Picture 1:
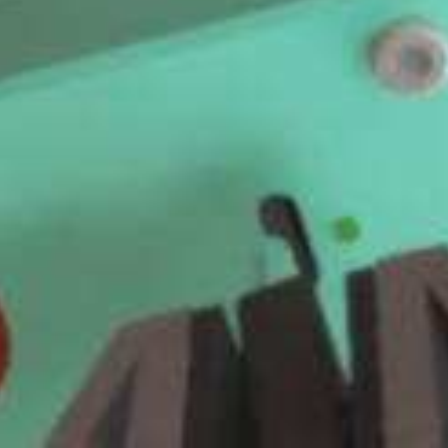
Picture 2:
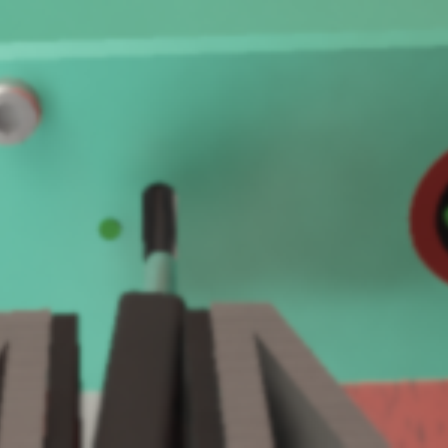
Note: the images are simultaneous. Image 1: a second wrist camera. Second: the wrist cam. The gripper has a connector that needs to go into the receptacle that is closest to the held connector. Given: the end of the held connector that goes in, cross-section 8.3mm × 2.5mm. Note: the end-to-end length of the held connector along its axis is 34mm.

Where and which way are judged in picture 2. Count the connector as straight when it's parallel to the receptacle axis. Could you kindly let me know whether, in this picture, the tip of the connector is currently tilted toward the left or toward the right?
The tip is tilted toward the right.
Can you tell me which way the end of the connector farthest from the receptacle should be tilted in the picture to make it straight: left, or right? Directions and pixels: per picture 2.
Right
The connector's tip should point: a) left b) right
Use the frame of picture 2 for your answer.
a
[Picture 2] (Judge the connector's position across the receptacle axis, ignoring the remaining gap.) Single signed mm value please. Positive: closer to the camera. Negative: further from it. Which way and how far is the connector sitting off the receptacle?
-2
